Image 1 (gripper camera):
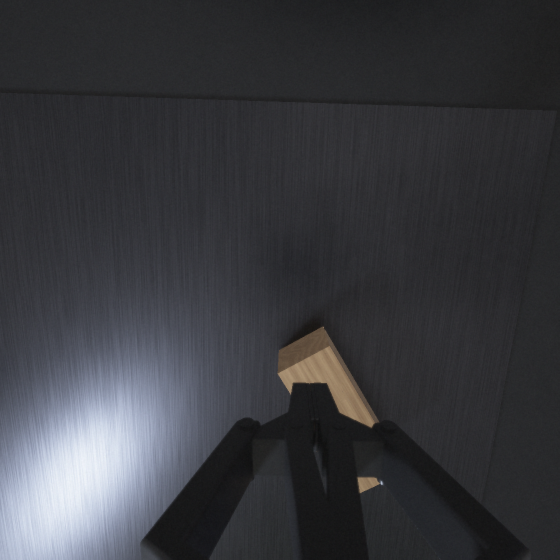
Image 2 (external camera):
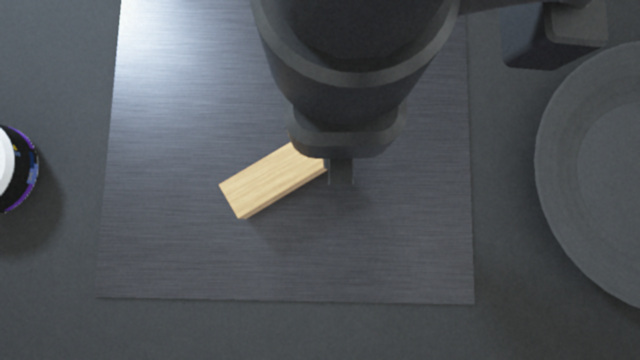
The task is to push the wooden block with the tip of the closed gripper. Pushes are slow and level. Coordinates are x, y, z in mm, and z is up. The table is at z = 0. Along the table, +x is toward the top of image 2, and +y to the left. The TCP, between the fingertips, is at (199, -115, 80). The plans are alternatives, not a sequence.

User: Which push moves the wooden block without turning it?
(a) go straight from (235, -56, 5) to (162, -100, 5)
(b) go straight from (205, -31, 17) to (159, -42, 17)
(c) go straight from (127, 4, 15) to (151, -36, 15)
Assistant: (c)

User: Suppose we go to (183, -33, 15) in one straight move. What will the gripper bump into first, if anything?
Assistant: The wooden block

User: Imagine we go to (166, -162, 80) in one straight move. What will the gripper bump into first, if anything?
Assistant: Nothing

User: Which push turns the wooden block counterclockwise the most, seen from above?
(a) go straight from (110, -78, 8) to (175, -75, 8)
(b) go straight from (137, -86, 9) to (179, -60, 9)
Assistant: (a)

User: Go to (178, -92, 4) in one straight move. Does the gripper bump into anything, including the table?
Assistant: Yes.
